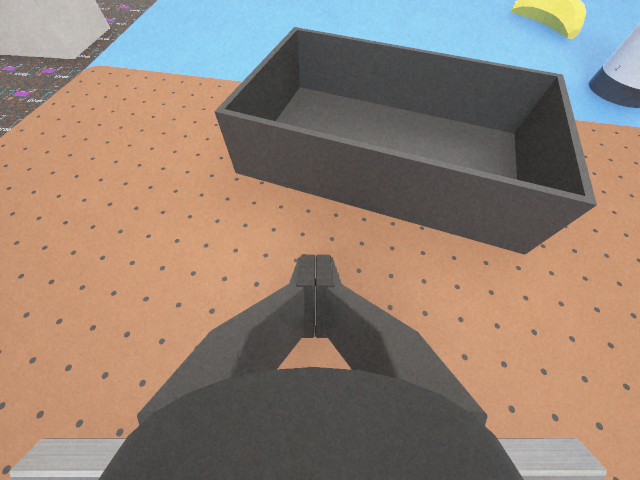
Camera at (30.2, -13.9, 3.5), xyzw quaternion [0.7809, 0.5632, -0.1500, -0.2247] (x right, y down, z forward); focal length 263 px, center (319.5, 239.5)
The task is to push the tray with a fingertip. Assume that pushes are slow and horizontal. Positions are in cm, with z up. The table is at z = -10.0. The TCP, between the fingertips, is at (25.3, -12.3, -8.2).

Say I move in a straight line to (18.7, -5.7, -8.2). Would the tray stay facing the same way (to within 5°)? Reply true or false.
true

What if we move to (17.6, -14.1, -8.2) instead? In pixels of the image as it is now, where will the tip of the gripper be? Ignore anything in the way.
(248, 174)

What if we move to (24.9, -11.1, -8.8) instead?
(334, 267)
